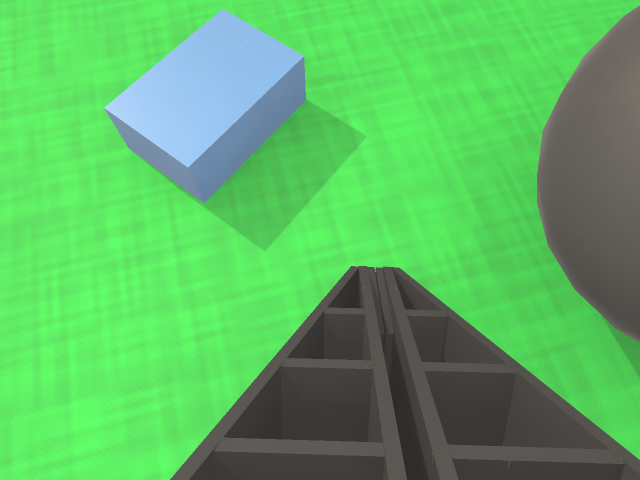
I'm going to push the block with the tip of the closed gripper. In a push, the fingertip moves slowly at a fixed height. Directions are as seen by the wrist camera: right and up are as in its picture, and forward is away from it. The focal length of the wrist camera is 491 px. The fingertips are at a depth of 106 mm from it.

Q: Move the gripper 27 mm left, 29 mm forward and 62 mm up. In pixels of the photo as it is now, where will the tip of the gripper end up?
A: [261, 63]

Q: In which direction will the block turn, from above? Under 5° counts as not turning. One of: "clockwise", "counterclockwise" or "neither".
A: counterclockwise

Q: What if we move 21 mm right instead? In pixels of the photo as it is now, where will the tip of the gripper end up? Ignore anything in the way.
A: [470, 301]
